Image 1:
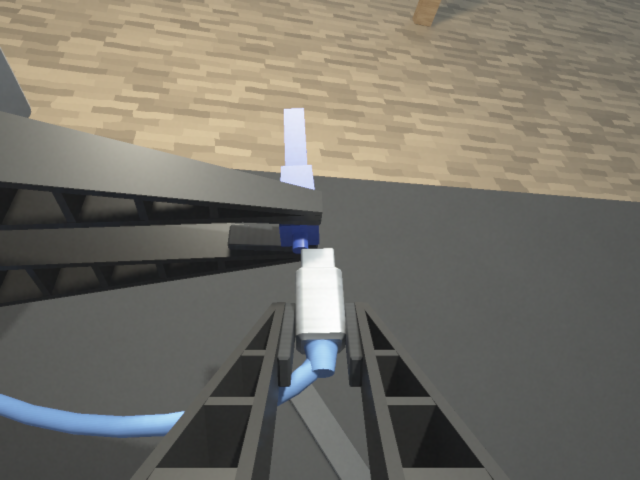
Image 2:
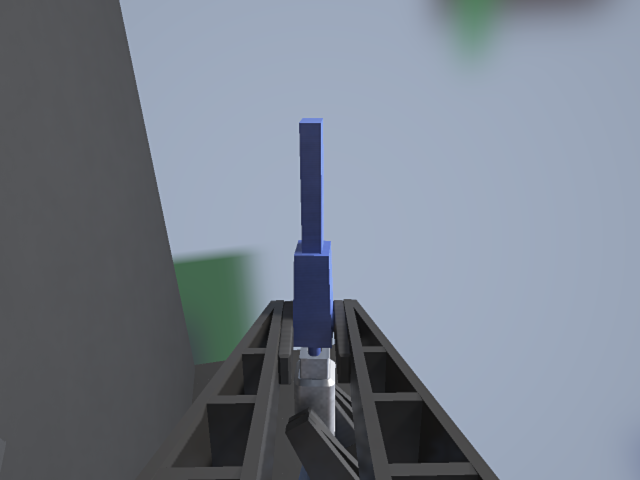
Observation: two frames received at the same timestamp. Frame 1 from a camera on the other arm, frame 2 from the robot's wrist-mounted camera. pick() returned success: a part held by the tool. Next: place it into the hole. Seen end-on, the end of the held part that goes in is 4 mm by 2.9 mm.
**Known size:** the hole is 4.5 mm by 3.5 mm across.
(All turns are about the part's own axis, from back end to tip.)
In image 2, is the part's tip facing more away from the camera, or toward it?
Away

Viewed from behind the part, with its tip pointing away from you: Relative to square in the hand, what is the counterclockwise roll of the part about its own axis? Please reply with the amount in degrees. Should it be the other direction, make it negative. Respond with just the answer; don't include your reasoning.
-5

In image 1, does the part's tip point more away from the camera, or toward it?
Toward

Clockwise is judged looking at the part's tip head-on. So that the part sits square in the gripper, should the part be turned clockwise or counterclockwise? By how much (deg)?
Clockwise, 5°
